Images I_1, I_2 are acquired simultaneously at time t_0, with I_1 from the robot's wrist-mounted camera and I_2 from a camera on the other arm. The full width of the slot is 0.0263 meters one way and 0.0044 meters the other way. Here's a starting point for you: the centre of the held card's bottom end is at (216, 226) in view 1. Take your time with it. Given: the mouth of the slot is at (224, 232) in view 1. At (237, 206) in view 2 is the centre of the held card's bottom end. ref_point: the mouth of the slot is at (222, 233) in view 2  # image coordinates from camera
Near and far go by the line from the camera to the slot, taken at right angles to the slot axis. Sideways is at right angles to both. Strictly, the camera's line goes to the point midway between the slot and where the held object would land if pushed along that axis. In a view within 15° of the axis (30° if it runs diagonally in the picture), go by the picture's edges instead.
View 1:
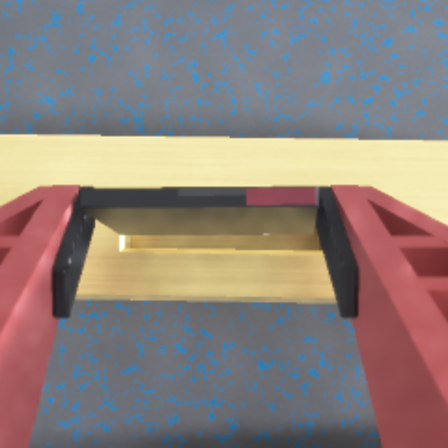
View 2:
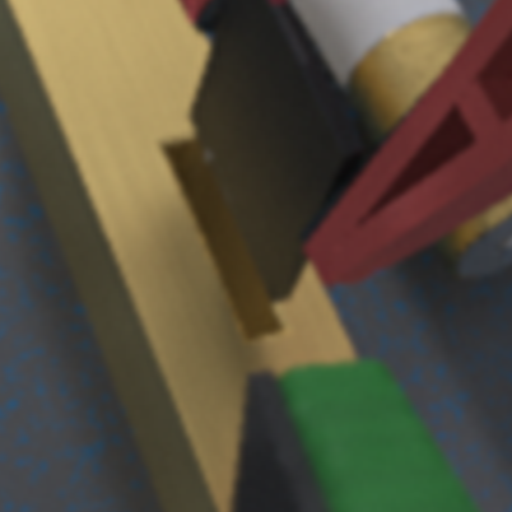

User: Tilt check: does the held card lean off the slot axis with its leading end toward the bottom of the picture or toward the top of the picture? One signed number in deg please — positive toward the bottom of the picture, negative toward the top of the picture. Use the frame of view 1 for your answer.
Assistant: 0
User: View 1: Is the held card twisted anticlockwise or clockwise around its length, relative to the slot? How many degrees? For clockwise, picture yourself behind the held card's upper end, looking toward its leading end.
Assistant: 1° anticlockwise
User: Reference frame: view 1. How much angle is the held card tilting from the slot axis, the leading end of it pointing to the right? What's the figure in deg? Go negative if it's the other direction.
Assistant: 3
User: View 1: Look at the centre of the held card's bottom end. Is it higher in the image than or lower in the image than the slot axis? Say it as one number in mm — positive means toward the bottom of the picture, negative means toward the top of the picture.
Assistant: 0.0
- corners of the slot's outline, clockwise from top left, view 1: (124, 213), (325, 217), (325, 250), (123, 247)
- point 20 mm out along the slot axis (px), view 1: (224, 216)
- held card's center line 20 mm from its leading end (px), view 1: (205, 209)
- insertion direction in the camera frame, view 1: [0.02, 0.18, 0.98]
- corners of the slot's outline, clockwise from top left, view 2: (162, 143), (197, 133), (285, 328), (248, 339)
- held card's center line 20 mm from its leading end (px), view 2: (276, 111)
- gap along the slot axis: 7.4 mm
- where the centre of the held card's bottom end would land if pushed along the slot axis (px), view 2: (225, 240)
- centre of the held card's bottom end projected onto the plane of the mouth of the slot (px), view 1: (217, 232)
